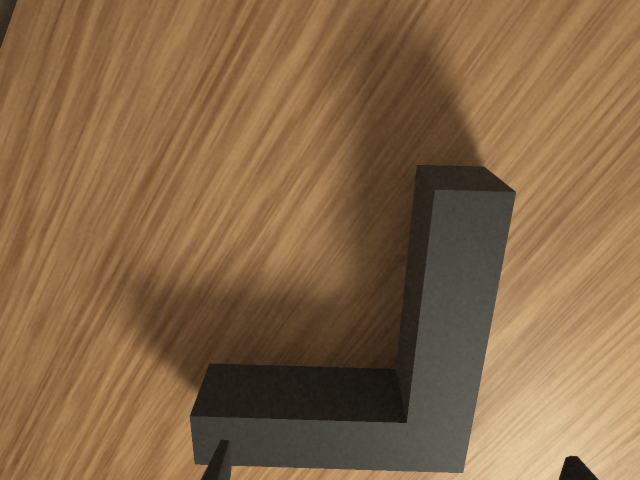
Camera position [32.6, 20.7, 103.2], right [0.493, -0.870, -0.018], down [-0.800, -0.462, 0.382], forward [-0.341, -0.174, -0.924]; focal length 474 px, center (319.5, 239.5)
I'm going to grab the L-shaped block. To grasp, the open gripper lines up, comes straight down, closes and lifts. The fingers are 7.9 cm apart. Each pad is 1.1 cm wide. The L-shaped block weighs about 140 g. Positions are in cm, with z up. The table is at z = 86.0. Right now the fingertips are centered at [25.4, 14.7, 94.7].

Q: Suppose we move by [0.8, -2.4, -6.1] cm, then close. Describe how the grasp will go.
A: It's held firmly, and lifts cleanly.
